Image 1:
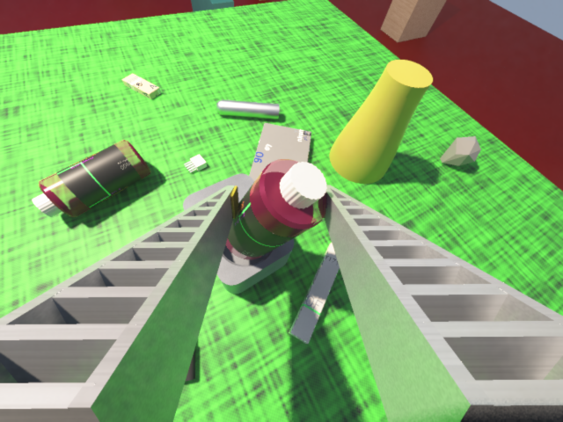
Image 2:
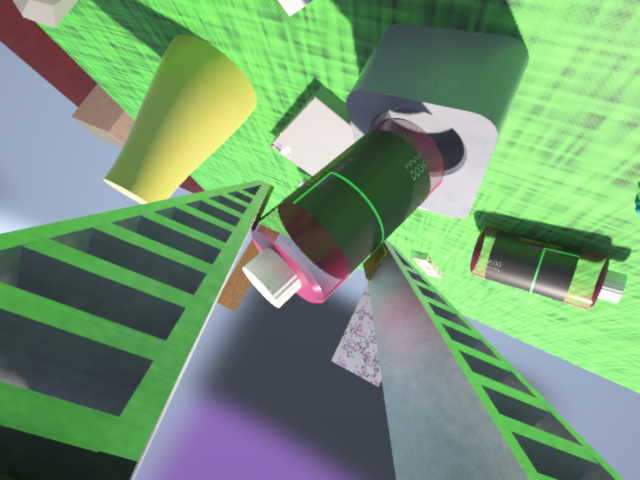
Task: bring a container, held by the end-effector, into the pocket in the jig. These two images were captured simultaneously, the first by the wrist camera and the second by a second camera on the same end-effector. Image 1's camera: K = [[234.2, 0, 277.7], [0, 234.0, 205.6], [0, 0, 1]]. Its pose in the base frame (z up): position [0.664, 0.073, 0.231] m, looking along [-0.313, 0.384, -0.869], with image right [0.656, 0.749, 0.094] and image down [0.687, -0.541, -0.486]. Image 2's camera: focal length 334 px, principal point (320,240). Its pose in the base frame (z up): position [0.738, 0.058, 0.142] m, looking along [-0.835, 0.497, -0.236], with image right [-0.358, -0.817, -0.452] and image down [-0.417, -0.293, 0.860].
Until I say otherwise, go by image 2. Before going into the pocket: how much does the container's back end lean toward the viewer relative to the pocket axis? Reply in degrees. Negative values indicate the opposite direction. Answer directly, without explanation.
10

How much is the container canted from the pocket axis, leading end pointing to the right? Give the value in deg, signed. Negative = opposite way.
18

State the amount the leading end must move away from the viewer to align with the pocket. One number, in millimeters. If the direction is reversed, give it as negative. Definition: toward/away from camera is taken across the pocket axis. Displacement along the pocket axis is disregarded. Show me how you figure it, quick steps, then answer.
Image 2: leading end at (407,156), pocket at (414,146)
Image 1: leading end at (247,234), pocket at (246,237)
Let g be the gap along the axis, d the offset away from image 2's camera, and s the offset to the right in image 2
s ≈ -1.1 mm
In image 2 it looks 5.5 mm out along the axis: 0.83 g + 0.56 d = 5.5
In image 1 it looks 2.4 mm out along the axis: 0.37 g + 0.91 d - 0.18 s = 2.4
Solving: g = 6.9 mm, d = -0.4 mm
Final answer: 0.4

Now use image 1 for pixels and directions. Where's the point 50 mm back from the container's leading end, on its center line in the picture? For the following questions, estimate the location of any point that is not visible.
(272,212)

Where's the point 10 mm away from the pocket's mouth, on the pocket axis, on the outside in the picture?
(246,233)

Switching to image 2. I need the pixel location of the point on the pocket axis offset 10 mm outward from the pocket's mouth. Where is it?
(407,162)

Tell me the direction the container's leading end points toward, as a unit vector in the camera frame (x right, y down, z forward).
[0.70, -0.63, 0.34]

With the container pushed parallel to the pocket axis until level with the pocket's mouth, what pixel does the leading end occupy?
(413,145)

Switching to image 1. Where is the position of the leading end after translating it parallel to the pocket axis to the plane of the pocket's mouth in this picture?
(247,237)
